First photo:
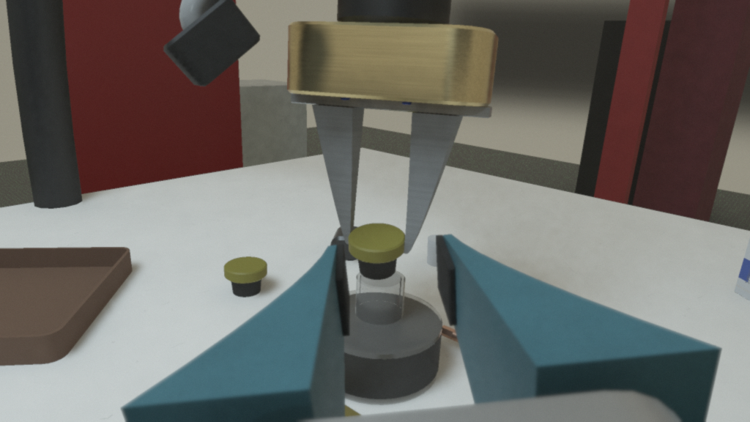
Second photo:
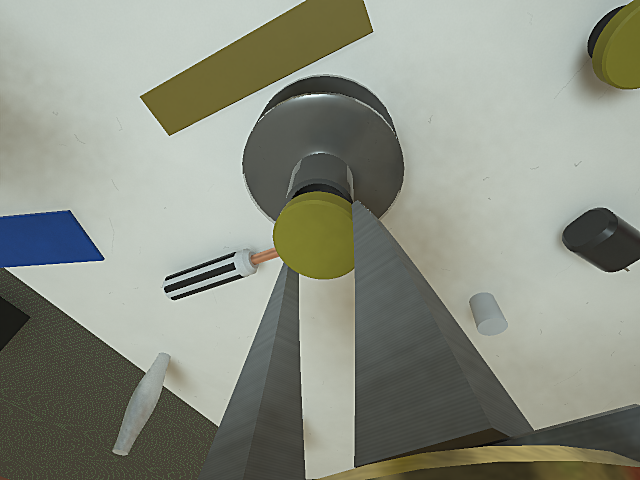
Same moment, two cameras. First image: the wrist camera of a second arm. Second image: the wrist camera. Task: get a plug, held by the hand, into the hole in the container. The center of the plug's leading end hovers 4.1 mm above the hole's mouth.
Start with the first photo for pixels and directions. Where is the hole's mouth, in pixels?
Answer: (380, 277)
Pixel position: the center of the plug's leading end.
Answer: (377, 269)
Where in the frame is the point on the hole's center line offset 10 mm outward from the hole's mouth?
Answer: (381, 262)
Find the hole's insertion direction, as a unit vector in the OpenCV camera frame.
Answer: [-0.04, 0.95, 0.31]
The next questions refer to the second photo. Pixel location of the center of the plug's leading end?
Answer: (327, 213)
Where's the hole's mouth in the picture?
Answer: (319, 209)
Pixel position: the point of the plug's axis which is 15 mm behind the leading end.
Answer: (321, 231)
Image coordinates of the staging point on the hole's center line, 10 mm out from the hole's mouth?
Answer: (317, 222)
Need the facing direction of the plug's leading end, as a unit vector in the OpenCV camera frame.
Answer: [0.17, -0.53, 0.83]
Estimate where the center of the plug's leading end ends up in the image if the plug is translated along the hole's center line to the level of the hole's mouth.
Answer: (327, 208)
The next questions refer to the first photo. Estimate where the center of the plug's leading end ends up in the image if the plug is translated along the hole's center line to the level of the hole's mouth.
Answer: (377, 275)
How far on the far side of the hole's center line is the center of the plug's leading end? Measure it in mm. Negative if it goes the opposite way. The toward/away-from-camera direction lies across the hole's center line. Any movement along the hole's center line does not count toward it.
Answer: 3.0
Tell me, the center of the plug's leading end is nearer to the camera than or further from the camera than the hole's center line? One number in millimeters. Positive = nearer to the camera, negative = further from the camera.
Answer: -3.0
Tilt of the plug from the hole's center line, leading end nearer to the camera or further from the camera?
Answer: further
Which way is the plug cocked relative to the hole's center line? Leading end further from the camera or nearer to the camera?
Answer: further
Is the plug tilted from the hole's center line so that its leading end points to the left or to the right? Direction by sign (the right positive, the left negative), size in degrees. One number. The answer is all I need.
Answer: 3
